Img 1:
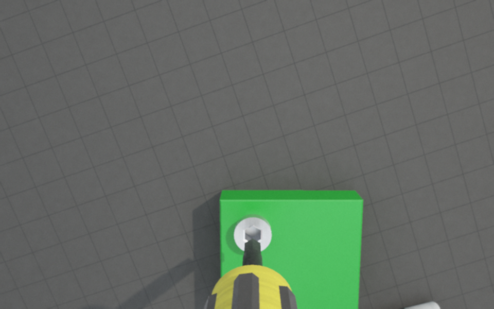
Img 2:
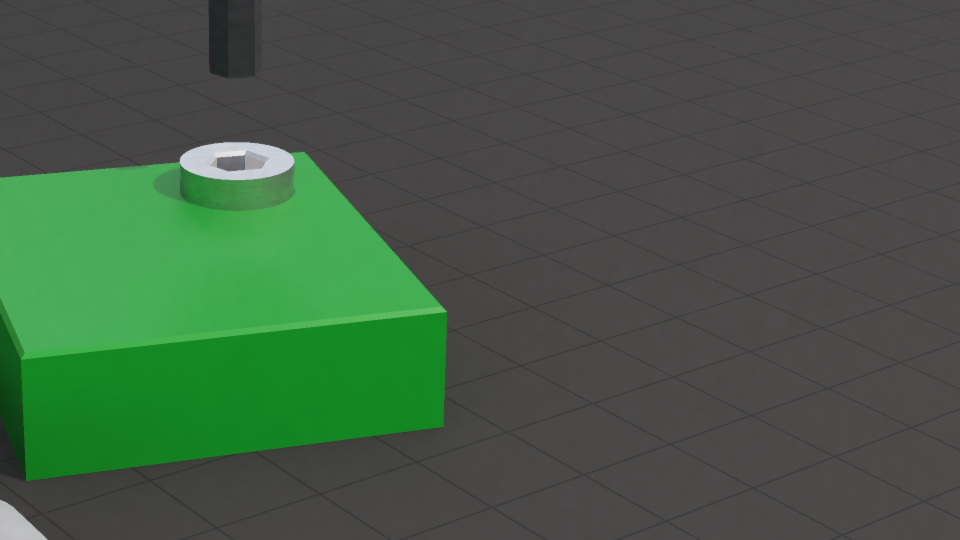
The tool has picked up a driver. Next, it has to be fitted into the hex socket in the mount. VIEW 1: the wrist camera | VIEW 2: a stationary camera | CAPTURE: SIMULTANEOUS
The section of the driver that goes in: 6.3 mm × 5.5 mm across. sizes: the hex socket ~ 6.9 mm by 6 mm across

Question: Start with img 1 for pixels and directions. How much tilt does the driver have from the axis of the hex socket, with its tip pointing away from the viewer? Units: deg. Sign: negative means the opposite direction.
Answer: 0

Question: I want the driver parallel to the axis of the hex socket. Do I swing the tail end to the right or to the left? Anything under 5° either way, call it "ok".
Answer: ok
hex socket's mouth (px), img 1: (252, 235)
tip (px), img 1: (252, 246)
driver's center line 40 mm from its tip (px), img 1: (252, 305)
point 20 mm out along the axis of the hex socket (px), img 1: (252, 257)
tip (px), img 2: (235, 72)
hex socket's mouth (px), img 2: (237, 160)
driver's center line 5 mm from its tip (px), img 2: (235, 31)
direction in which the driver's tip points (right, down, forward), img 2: [-0.03, 0.93, 0.37]
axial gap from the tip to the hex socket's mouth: 10.9 mm
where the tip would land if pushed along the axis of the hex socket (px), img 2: (236, 160)
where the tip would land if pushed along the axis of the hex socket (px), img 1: (252, 235)
